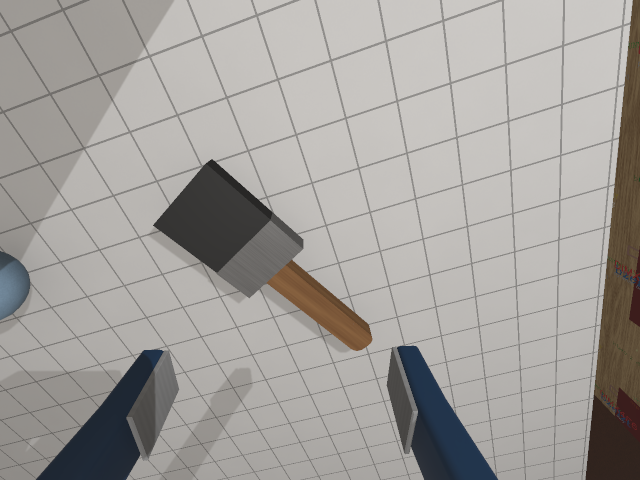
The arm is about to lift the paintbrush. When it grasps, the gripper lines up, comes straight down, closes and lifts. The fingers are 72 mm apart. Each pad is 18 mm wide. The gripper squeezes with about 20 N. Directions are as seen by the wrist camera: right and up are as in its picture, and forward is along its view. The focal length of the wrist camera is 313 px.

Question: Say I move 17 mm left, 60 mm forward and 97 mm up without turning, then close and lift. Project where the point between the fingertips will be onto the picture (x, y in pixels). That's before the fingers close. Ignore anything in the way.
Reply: [264, 137]

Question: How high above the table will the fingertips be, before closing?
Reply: 6 mm

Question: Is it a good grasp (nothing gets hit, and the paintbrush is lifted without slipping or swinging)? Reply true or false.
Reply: false

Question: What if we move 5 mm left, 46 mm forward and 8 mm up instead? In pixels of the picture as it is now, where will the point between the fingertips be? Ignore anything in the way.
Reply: [284, 313]

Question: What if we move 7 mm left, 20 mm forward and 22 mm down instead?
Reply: [271, 400]

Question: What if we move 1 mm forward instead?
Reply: [283, 367]

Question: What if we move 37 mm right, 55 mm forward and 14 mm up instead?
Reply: [367, 297]

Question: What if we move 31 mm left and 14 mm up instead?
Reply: [189, 326]

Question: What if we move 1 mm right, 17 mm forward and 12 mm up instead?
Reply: [289, 318]

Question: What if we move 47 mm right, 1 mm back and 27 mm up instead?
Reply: [422, 287]

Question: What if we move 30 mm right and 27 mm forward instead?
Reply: [361, 341]
